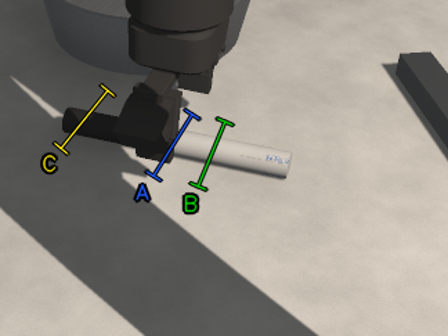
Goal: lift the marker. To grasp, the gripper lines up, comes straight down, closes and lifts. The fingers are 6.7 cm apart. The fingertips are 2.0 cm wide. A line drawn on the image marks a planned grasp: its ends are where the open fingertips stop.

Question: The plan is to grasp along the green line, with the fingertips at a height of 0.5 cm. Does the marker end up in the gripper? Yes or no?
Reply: Yes
